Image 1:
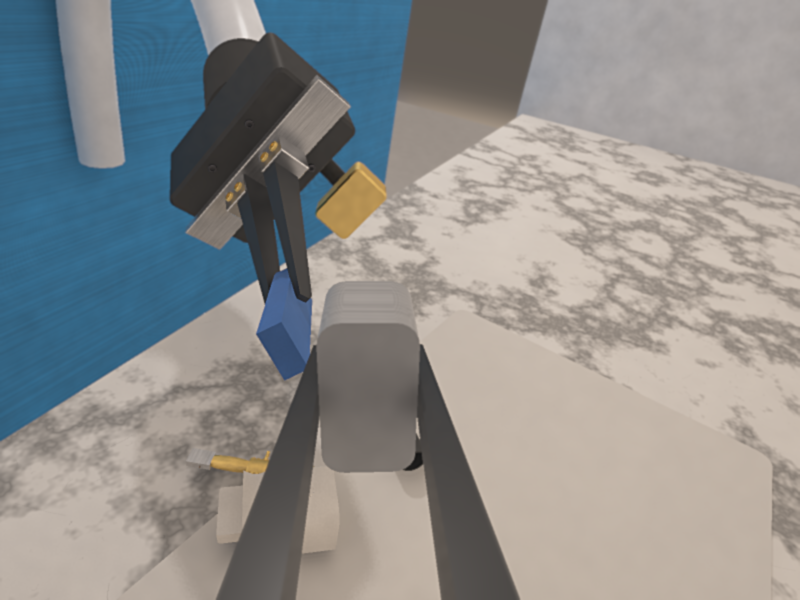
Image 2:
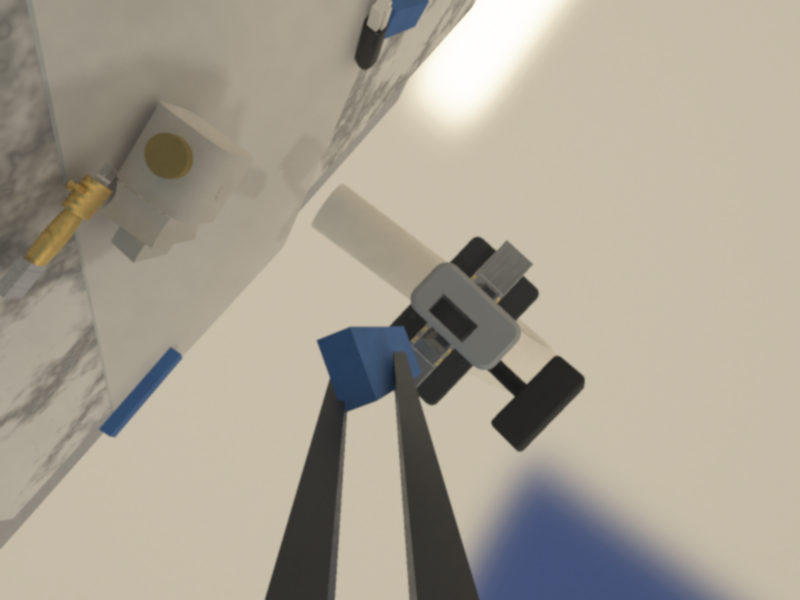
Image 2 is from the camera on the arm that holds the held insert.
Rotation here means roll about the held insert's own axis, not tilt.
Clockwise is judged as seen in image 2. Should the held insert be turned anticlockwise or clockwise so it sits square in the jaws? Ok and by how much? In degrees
clockwise, 21 deg
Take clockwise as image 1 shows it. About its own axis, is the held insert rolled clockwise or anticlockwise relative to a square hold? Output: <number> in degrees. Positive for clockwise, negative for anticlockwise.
21
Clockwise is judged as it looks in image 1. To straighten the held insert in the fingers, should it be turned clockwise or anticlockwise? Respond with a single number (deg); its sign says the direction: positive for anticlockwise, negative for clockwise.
21
